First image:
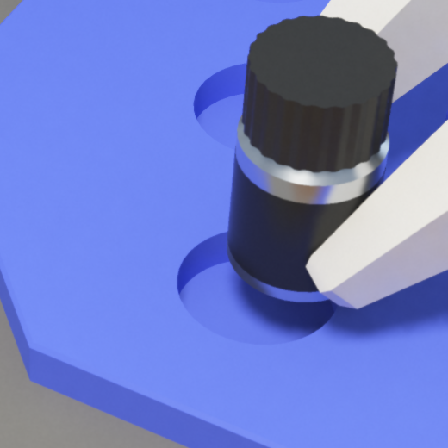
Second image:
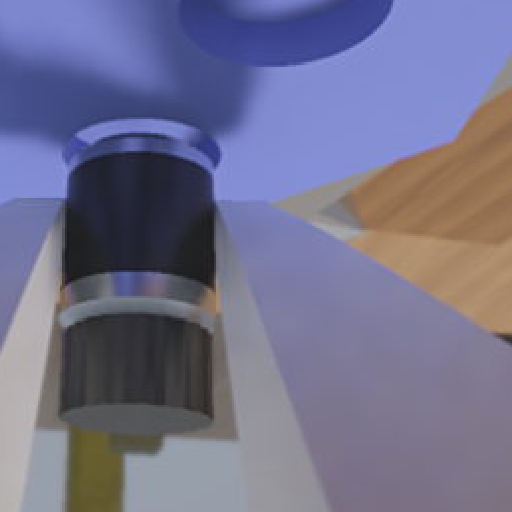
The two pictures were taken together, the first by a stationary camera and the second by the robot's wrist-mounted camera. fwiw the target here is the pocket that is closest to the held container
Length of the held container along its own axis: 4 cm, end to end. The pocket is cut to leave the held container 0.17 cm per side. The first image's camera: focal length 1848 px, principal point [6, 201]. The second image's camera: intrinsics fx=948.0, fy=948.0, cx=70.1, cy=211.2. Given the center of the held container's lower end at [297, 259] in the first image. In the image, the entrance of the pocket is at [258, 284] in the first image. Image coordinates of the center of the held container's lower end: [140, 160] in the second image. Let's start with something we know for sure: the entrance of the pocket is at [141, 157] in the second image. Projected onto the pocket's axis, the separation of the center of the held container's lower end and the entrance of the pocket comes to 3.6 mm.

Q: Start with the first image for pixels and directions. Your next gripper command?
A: Shift the held container 5.5 mm left and 2.9 mm toward the camera. Then slide it straight in.
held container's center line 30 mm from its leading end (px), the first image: [315, 113]
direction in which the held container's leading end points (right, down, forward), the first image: [0.02, 0.73, 0.68]
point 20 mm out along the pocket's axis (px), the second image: [139, 274]
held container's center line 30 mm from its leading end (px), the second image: [136, 350]
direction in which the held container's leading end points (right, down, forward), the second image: [0.04, -0.92, 0.40]
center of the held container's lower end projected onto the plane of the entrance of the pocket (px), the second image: [140, 139]
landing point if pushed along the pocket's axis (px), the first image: [295, 276]
